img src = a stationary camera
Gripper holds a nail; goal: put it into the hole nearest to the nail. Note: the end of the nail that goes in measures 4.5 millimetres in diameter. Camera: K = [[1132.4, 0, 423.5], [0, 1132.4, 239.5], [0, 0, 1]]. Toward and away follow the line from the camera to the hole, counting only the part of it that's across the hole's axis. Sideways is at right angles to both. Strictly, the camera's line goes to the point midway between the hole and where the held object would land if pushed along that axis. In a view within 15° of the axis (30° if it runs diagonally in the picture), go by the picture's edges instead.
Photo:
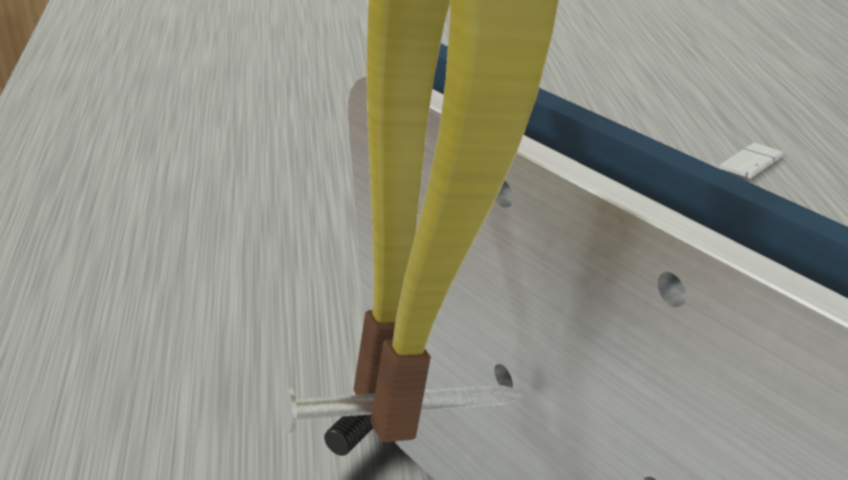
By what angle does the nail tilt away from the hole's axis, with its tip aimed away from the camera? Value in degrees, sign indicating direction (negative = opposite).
-1.9

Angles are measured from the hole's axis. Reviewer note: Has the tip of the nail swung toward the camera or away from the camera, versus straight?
The tip has swung 1.9° toward the camera.

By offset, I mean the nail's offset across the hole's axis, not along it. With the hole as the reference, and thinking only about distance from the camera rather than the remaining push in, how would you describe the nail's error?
Closer to the camera than the target

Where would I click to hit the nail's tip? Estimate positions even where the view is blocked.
[527, 393]

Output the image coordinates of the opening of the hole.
[503, 377]

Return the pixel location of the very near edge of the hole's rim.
[510, 374]

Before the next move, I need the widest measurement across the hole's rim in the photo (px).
30 px

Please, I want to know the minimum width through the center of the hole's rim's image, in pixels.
15 px

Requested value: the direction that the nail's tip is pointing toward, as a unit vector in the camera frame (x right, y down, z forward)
[0.93, -0.01, 0.38]

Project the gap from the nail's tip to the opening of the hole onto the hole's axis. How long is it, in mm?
0.9 mm

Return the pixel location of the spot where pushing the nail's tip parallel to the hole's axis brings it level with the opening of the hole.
[530, 391]
